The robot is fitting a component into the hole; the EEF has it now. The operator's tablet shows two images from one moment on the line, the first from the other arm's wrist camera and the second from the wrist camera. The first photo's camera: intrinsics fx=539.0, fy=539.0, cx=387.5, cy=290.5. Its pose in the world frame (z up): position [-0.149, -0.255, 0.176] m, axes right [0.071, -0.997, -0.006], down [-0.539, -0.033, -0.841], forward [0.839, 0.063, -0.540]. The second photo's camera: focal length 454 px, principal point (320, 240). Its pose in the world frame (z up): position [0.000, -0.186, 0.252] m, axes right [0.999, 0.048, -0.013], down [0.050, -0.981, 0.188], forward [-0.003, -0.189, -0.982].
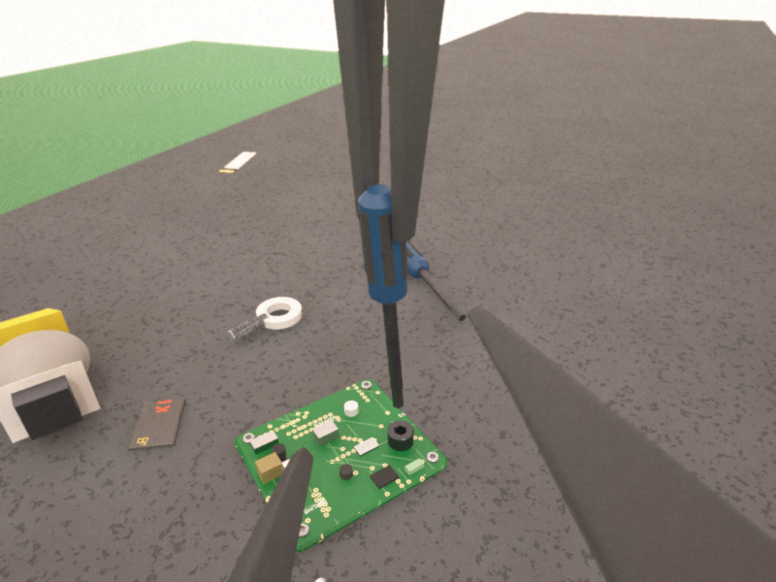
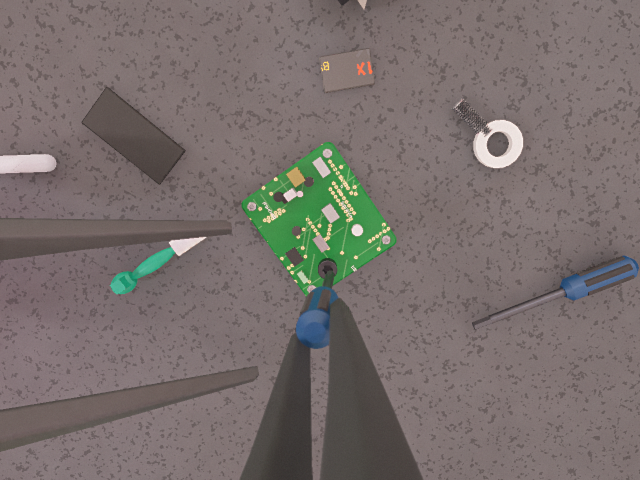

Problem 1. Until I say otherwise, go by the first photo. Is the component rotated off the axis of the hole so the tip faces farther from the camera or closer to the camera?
Farther
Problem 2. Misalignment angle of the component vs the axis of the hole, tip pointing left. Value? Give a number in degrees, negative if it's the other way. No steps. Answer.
-4
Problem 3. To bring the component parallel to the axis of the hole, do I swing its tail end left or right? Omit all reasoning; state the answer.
Right
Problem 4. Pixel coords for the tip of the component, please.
(398, 404)
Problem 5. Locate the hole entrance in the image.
(400, 429)
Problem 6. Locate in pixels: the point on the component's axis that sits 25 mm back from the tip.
(394, 358)
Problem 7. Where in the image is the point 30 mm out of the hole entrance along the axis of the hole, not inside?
(401, 373)
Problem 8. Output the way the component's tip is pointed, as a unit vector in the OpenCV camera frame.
[0.07, 0.81, 0.59]
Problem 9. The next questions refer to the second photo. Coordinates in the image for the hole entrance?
(327, 270)
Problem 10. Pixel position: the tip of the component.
(330, 274)
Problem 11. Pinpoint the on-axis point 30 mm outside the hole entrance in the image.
(327, 286)
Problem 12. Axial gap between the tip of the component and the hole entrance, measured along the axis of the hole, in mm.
12.6 mm
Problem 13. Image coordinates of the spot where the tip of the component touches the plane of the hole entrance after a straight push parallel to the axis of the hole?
(330, 268)
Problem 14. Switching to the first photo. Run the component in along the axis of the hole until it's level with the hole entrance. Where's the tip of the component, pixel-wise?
(398, 427)
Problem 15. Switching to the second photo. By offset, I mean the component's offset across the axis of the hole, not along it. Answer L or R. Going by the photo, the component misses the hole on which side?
R
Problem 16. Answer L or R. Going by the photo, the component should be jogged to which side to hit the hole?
L
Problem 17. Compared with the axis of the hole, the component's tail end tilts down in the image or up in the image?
Up
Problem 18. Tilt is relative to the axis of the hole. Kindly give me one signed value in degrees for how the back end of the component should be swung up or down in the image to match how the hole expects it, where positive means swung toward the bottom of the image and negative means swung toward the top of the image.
+4°
